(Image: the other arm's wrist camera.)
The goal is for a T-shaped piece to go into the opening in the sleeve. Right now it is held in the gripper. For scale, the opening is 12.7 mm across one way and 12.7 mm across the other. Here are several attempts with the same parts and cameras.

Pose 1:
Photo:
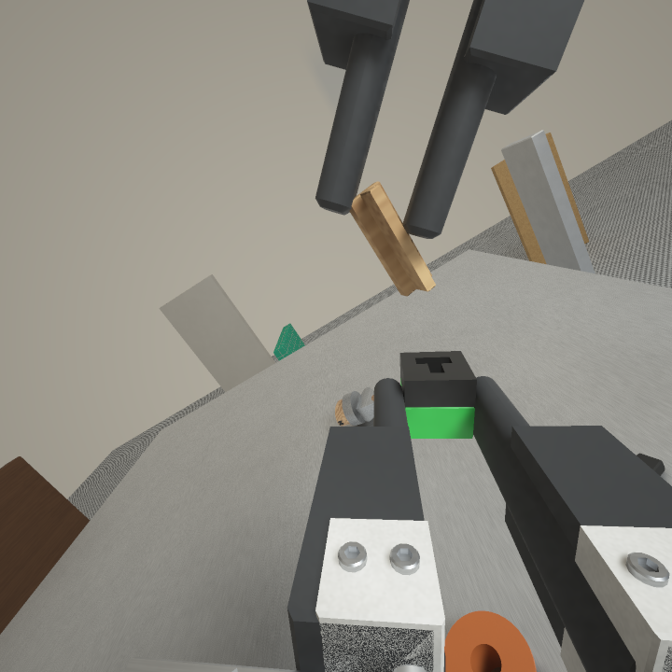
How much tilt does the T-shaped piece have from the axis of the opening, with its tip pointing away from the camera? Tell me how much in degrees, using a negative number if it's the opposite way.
13

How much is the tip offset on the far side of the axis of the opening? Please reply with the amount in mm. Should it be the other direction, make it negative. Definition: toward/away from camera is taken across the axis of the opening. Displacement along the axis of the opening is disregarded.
-2.9

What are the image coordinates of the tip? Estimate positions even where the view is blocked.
x=422, y=287

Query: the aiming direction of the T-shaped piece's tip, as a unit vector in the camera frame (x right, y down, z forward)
[0.55, 0.75, 0.37]

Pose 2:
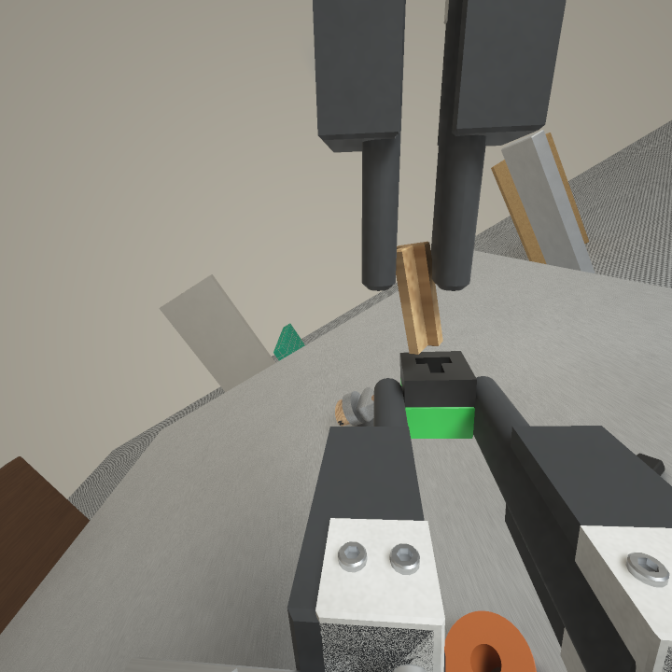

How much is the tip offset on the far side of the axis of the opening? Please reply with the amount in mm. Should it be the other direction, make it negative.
-2.9

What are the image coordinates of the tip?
x=421, y=348

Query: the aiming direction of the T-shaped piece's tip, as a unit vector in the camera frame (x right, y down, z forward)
[0.22, 0.92, 0.32]

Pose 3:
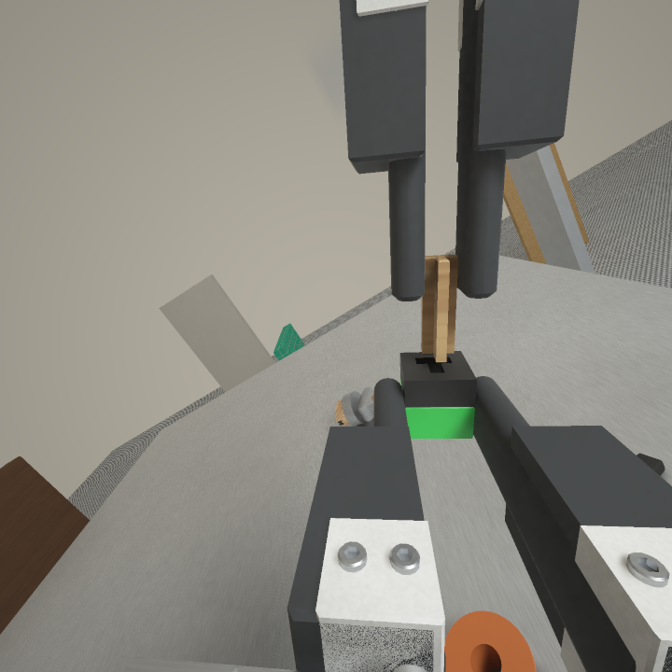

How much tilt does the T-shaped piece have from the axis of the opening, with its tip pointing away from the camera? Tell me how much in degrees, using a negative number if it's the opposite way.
0

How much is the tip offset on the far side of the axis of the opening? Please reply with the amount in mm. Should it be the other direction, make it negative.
1.3

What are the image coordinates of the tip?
x=438, y=356

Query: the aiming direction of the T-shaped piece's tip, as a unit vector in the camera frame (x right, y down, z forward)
[0.08, 0.93, 0.35]

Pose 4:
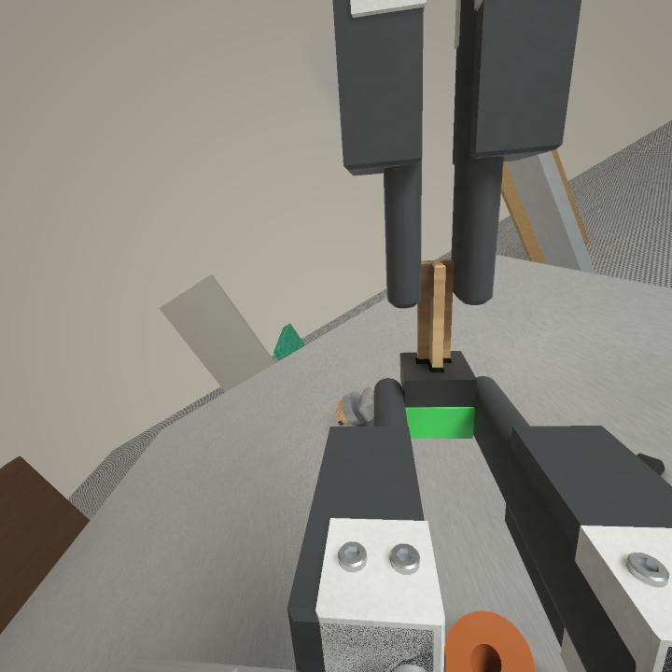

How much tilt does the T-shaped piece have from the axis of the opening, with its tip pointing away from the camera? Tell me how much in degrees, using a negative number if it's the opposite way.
0

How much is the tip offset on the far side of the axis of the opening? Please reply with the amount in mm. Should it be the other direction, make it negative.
0.0

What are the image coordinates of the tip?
x=434, y=361

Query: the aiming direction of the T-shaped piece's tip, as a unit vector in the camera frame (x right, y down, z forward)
[0.08, 0.93, 0.35]

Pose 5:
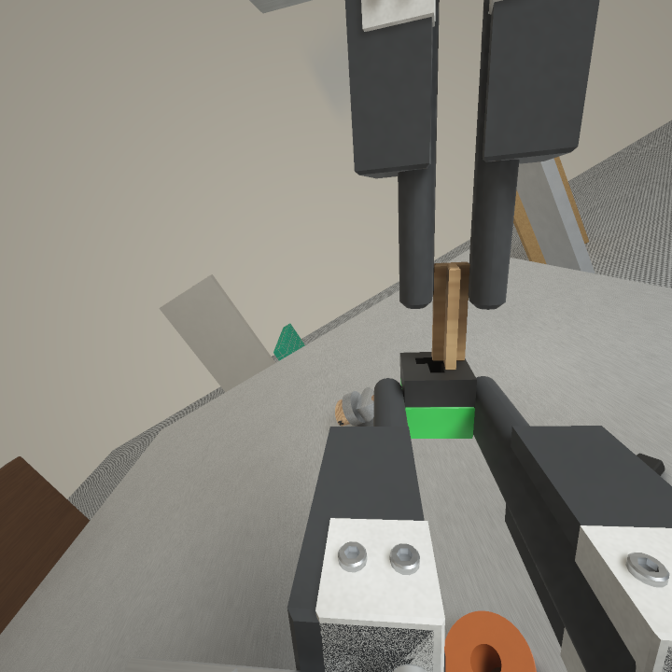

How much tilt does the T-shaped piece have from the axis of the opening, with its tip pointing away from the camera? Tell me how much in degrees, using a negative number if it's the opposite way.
0

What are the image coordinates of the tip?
x=448, y=363

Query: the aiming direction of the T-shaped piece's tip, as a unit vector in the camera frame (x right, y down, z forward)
[0.08, 0.93, 0.35]

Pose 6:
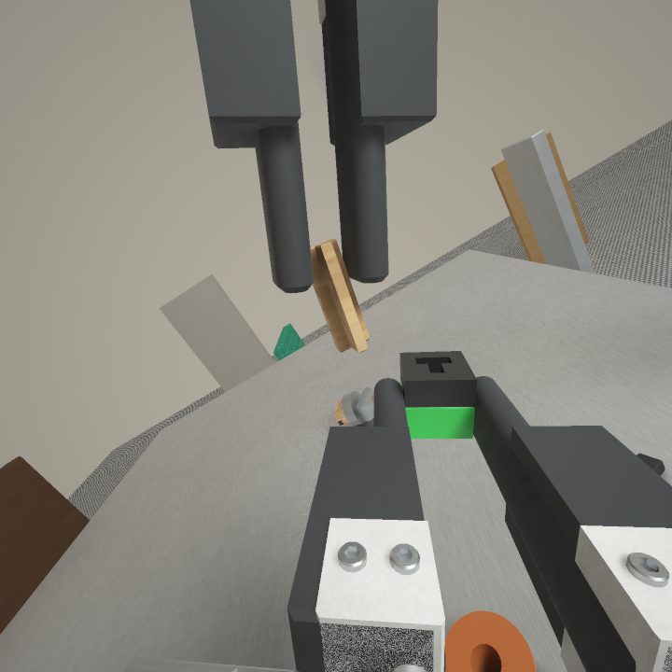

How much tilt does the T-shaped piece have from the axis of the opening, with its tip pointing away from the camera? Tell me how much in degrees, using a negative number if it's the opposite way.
0

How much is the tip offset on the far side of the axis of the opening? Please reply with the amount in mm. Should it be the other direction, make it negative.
-11.3

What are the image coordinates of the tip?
x=357, y=347

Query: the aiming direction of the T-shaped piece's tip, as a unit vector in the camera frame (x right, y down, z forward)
[0.33, 0.89, 0.30]

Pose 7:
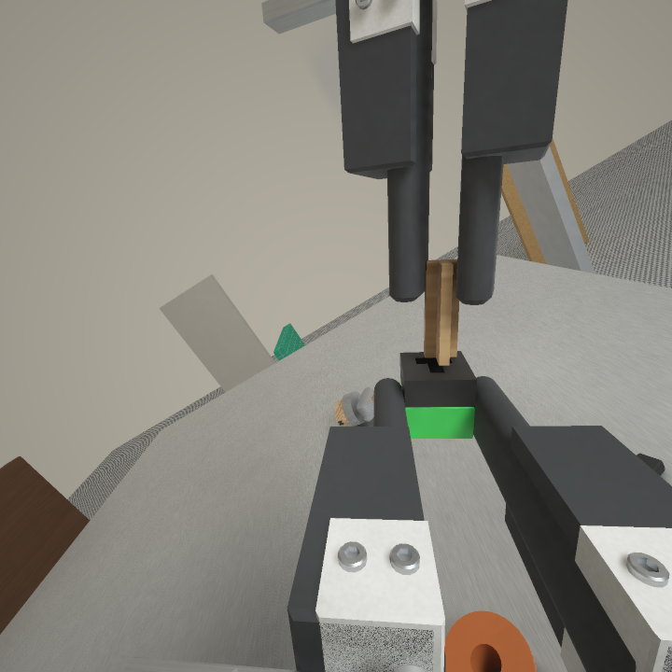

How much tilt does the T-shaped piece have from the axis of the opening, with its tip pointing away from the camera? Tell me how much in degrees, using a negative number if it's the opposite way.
-3

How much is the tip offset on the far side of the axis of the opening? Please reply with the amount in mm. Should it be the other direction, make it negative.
1.5

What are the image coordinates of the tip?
x=441, y=360

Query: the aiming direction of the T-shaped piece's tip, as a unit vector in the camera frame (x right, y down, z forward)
[0.06, 0.95, 0.31]

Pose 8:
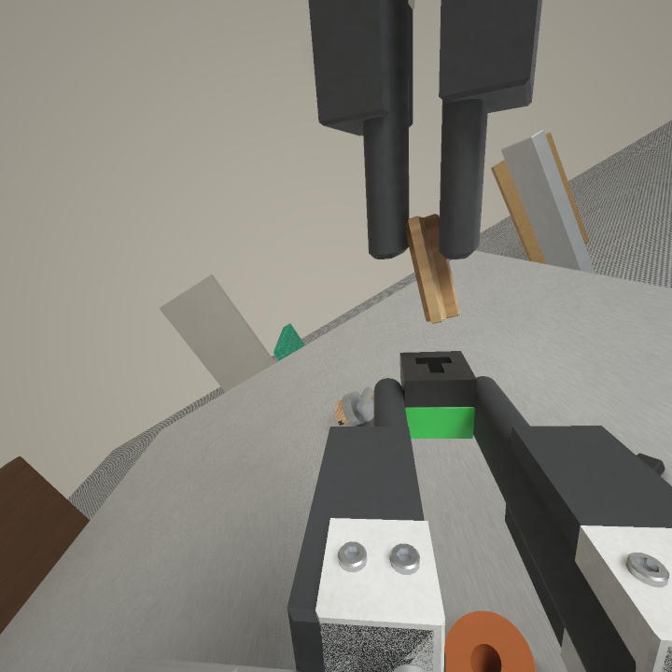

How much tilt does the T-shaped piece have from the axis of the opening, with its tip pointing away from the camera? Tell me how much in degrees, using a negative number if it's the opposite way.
-12

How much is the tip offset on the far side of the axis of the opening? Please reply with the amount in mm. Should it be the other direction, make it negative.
1.0

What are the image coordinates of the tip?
x=440, y=320

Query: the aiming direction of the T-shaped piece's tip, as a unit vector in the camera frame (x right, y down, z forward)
[0.25, 0.96, 0.10]
